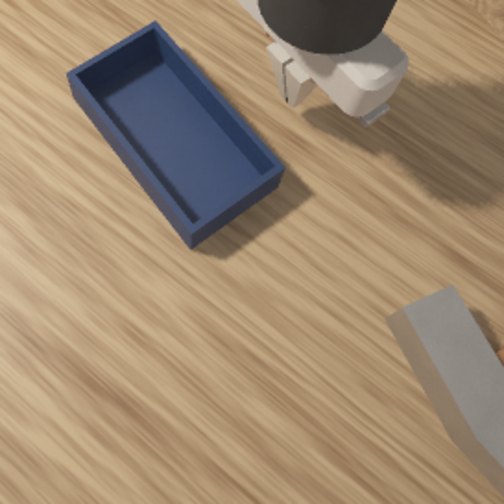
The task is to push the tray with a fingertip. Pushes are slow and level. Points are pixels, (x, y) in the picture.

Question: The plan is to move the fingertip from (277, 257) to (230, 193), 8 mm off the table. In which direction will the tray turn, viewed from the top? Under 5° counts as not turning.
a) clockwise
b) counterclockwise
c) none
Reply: c
